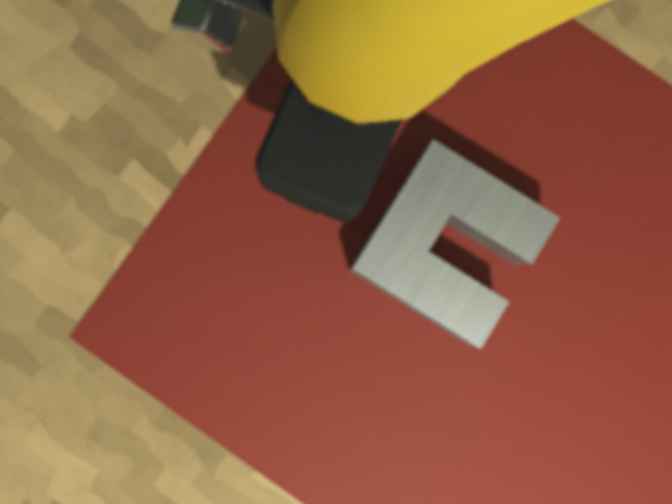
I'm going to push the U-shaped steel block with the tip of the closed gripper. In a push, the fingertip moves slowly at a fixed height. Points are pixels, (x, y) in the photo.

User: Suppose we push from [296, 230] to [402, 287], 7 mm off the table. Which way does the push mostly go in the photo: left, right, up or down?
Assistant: right

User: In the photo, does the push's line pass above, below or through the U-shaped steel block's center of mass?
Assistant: Below it

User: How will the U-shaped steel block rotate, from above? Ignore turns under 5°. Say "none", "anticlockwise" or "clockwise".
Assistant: anticlockwise
